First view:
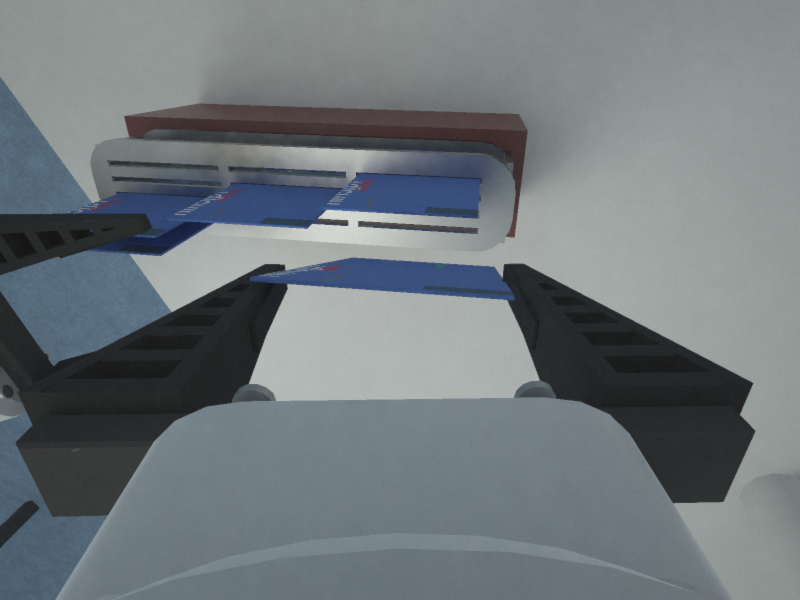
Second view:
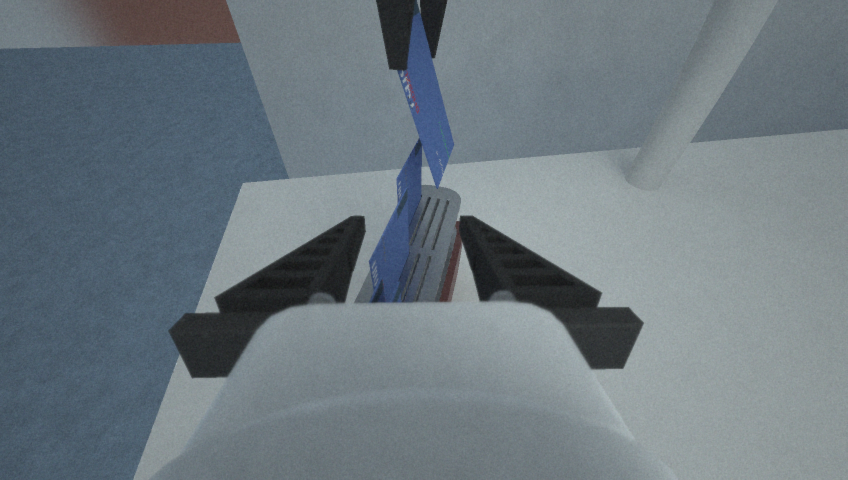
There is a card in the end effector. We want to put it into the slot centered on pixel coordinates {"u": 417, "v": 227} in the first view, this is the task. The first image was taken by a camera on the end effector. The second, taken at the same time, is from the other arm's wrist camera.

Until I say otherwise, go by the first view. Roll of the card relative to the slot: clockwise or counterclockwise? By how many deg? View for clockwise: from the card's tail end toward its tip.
0 deg
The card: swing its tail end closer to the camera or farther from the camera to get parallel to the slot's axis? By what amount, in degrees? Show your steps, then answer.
Tip at (422, 263)
50 mm back along its center line: (403, 273)
If it were straight, that would be at (401, 330)
The difference has a component of 49.3 px closer to the camera
At about 3.11 px/mm, that's 49.3 / 3.11 = 15.9 mm
Its tail end leans asin(15.9 / 50) = 19° that way, so its tip points farther from the camera
Final answer: farther, 19 deg
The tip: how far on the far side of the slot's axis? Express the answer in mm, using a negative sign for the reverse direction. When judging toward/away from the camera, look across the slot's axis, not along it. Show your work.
The first view: tip at (422, 263), slot at (417, 227)
The second view: tip at (446, 164), slot at (441, 222)
Let g be the gap along the axis, d the offset away from the first view's camera, and s the offset to the right in the first view
s ≈ 7.0 mm
In the first view it looks 11.6 mm out along the axis: 0.34 g + 0.94 d - 0.04 s = 11.6
In the second view it looks 37.1 mm out along the axis: 0.74 g - 0.3 d + 0.6 s = 37.1
Solving: g = 43.2 mm, d = -3.0 mm
Final answer: -3.0
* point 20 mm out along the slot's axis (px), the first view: (411, 242)
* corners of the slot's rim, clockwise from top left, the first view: (360, 222), (475, 229), (475, 232), (360, 225)
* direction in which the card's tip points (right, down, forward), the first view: [0.12, -0.14, 0.98]
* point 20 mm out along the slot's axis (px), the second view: (442, 200)
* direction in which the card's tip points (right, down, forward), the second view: [0.30, 0.72, 0.62]
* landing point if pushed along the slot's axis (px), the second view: (442, 215)
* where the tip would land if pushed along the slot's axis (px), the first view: (433, 226)
